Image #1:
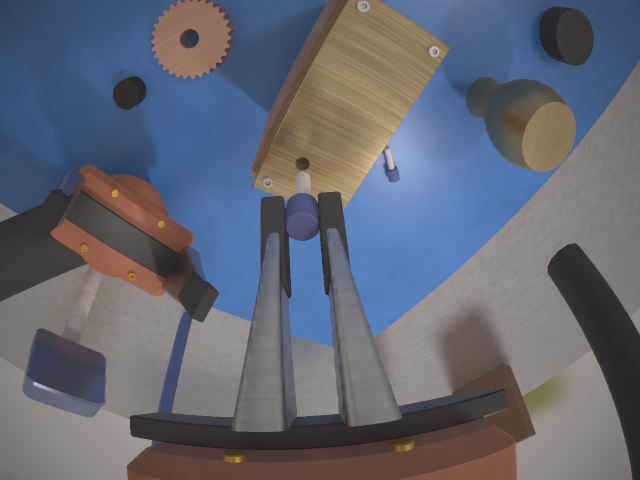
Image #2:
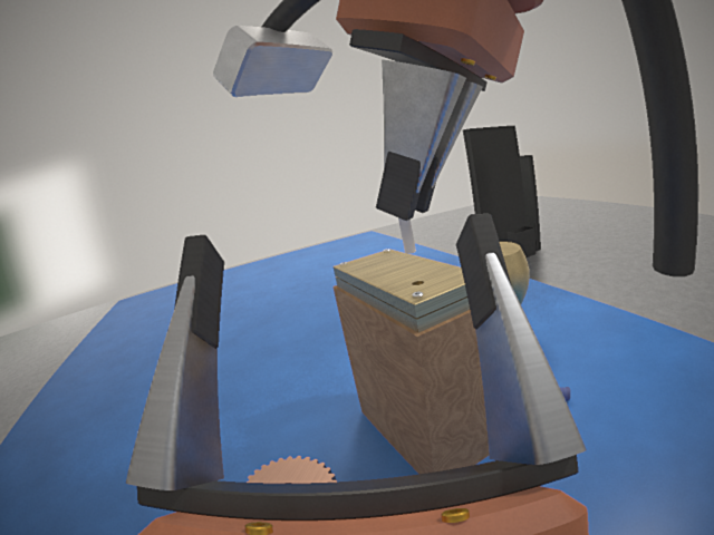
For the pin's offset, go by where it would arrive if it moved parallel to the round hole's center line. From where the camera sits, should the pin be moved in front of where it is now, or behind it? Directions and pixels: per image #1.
behind
